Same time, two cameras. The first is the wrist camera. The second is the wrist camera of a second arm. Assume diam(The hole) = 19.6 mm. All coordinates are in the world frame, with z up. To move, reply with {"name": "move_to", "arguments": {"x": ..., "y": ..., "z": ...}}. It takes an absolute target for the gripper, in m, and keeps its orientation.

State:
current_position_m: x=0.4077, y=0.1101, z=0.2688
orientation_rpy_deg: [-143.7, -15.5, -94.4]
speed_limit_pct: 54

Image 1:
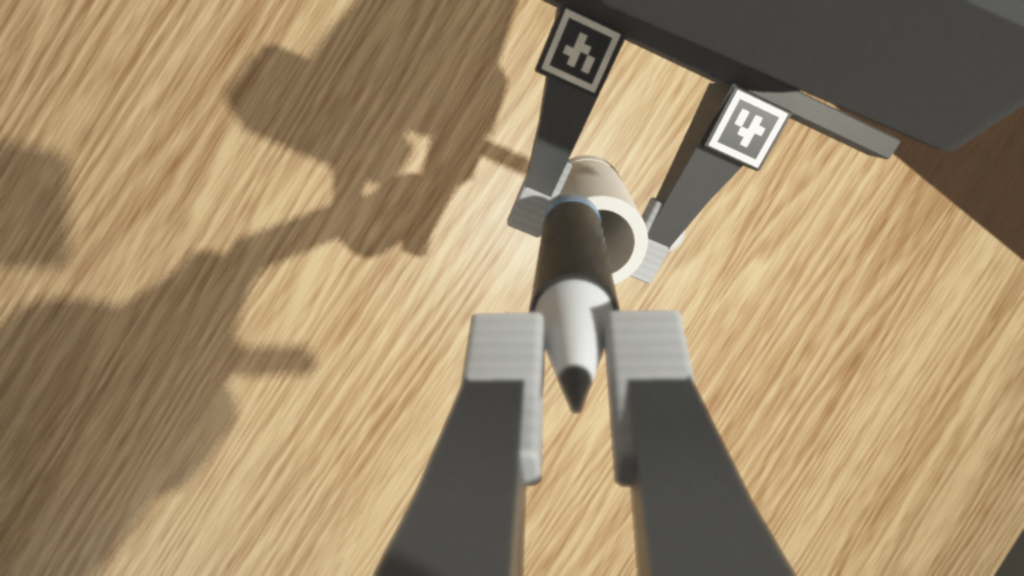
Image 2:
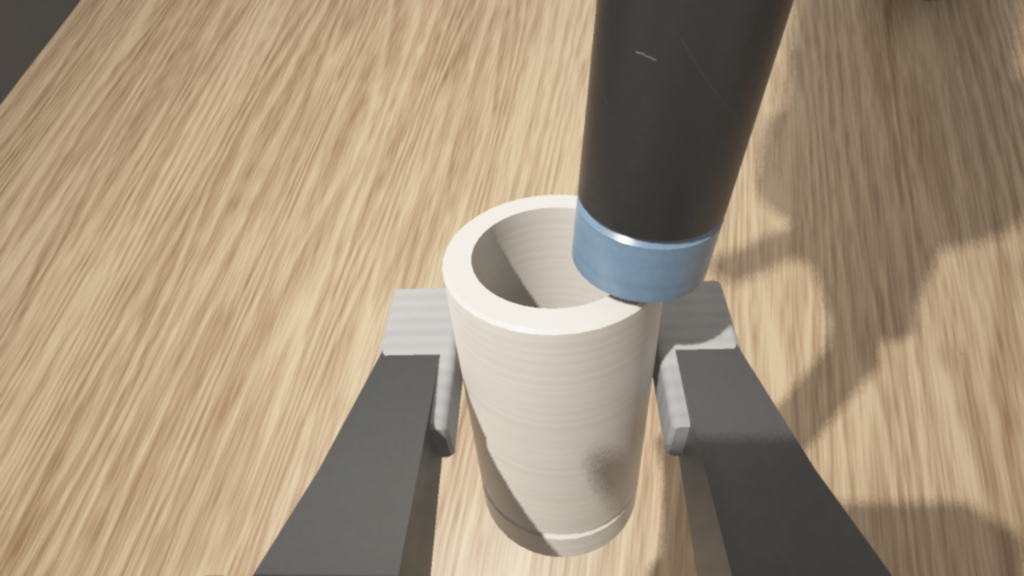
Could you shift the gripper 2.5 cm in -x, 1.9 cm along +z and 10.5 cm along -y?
{"name": "move_to", "arguments": {"x": 0.3827, "y": 0.0051, "z": 0.2878}}
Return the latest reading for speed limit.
54%
